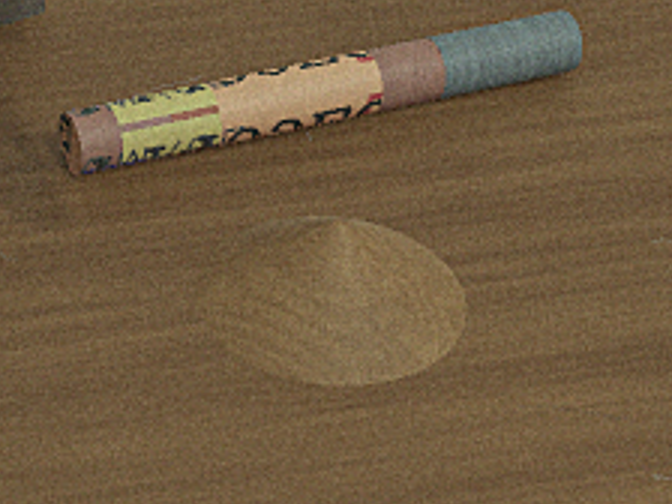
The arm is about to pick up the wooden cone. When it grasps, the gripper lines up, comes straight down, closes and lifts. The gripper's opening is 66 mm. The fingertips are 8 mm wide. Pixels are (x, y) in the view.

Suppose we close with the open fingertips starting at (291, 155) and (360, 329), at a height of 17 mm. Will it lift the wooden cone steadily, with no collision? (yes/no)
no
